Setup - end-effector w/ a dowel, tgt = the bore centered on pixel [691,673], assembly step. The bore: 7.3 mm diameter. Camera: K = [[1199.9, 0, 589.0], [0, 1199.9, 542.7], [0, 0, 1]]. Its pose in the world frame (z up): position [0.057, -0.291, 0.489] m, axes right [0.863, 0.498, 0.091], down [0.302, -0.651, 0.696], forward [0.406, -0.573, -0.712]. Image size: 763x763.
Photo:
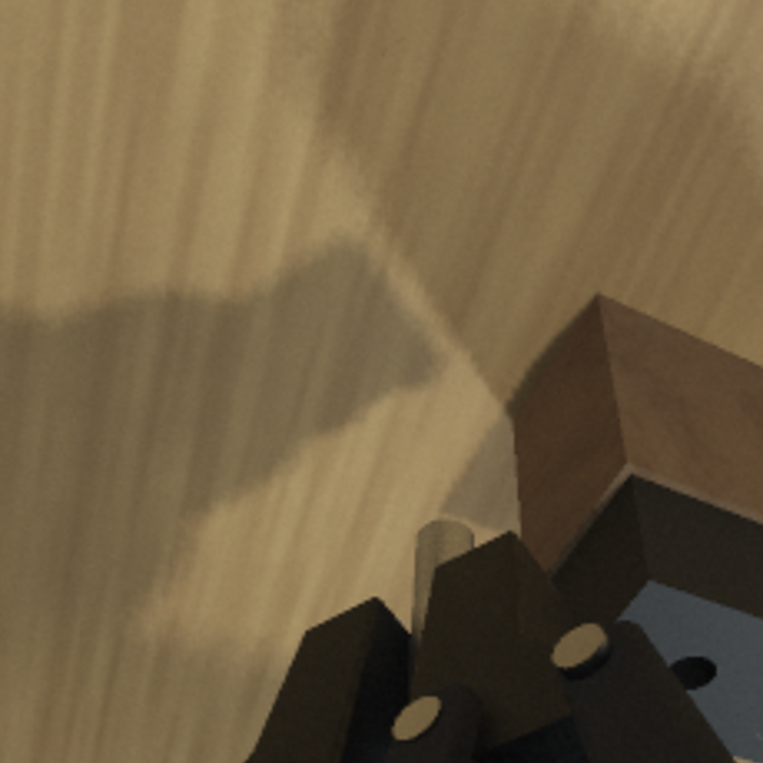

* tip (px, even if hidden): (445, 538)
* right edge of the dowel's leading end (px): (471, 535)
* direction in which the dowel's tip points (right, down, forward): [-0.07, -0.68, 0.73]
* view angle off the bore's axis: 51.5°
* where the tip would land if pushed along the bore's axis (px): (445, 514)
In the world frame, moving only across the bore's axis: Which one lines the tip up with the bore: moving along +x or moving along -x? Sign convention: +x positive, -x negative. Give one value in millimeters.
42.9
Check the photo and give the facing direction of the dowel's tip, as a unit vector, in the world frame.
[0.03, 0.00, -1.00]
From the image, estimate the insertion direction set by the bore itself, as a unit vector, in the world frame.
[0.00, 0.00, -1.00]
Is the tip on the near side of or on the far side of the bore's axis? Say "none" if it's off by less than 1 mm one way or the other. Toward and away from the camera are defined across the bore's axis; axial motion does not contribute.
near side
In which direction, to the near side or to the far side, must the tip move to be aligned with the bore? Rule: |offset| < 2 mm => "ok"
far side
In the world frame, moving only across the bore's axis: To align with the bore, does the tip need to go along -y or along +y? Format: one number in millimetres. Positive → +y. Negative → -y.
-12.6
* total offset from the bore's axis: 44.7 mm
